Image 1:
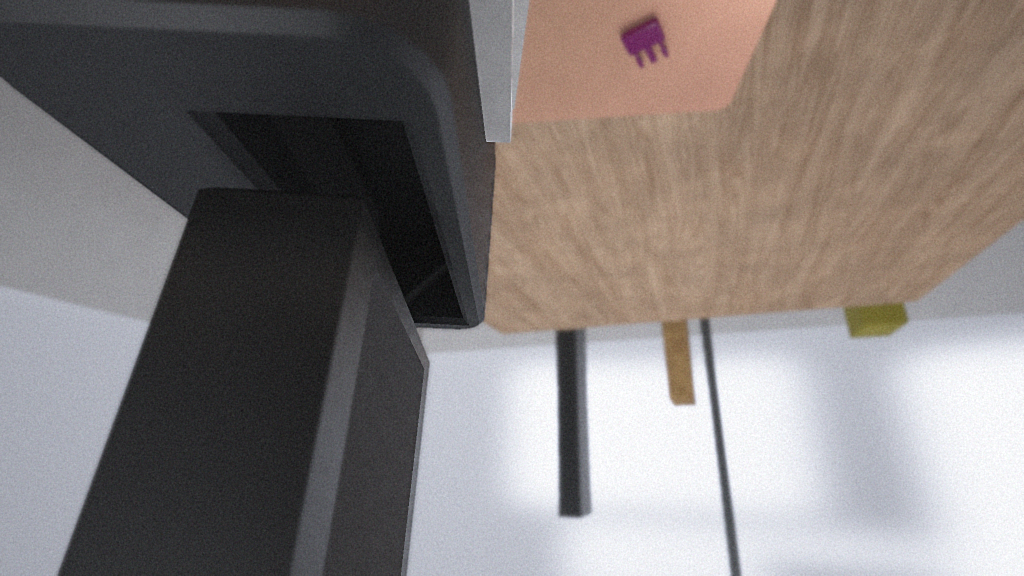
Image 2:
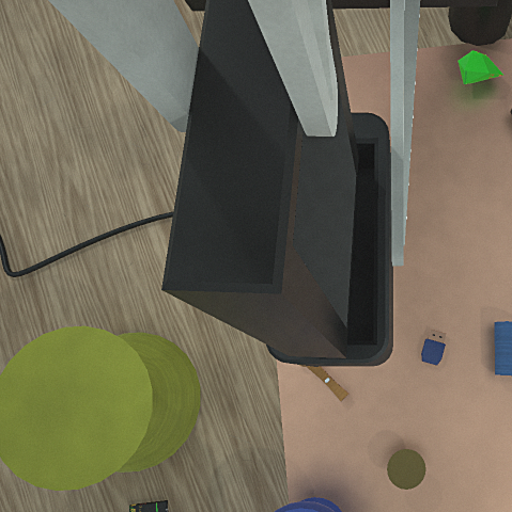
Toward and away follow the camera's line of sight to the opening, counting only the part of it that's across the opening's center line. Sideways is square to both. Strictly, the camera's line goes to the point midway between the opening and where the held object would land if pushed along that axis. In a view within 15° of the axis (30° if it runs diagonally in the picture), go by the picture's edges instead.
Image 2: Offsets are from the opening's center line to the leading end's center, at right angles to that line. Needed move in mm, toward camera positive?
-2.8 mm
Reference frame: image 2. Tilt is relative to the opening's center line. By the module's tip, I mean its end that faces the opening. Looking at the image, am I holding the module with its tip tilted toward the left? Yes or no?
Yes
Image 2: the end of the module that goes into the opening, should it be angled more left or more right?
right
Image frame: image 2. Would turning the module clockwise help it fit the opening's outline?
No.
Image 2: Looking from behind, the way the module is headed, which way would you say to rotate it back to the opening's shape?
Counterclockwise.
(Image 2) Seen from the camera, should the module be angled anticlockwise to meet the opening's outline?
Yes
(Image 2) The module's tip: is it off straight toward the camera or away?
Toward, by 3.1°.
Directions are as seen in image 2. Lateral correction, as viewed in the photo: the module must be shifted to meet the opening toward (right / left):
Right
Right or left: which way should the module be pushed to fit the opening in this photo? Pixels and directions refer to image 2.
It should be pushed to the right.
